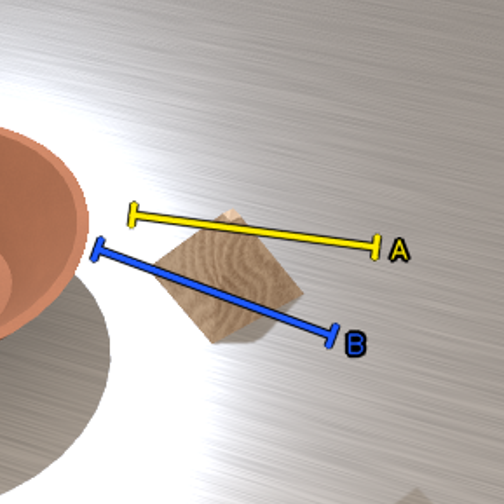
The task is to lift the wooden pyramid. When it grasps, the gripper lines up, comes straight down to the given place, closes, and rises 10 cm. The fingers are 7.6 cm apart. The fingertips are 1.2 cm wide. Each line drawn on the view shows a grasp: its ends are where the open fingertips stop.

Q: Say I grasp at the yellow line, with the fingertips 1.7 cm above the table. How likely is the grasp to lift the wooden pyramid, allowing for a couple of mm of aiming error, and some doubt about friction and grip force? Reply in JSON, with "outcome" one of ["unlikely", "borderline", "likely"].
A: {"outcome": "unlikely"}
